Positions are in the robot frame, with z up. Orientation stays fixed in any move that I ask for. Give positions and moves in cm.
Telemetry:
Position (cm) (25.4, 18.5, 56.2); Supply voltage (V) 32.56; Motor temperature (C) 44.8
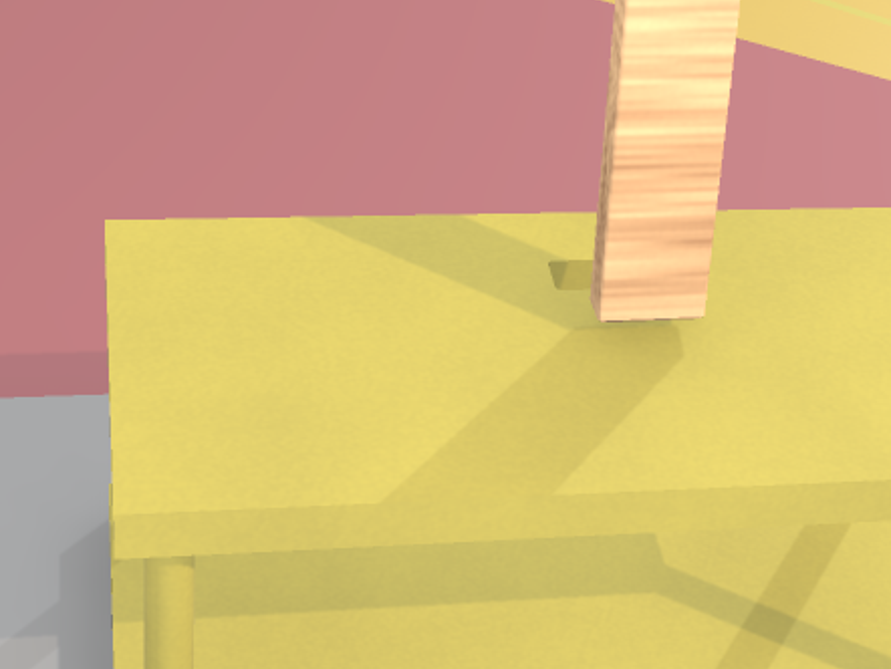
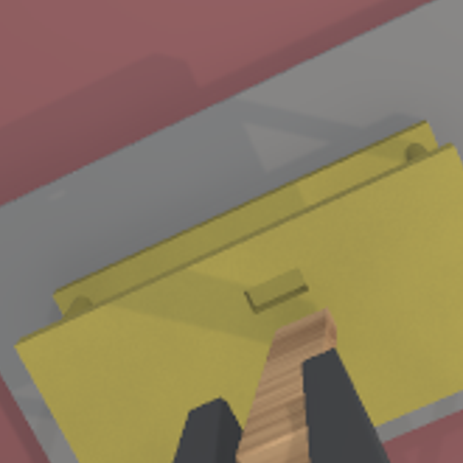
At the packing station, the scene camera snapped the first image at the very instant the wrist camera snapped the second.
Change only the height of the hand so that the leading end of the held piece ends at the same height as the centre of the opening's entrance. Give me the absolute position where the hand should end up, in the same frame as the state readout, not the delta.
(25.4, 18.5, 56.0)
